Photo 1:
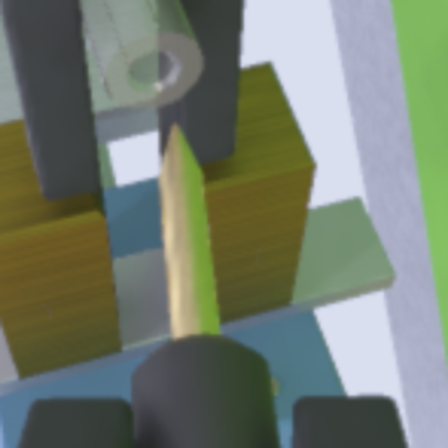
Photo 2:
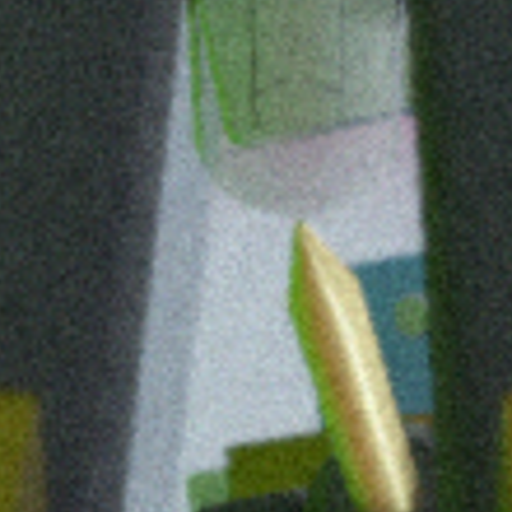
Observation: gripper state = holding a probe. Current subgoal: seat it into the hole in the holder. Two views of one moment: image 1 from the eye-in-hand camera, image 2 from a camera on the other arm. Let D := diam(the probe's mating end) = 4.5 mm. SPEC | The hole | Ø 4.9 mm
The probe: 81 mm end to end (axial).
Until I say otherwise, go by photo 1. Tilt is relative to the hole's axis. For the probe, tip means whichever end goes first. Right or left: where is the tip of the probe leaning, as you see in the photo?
right
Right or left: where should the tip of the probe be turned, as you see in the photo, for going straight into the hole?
left
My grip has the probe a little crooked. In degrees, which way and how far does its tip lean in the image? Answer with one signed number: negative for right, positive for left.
-11.5°
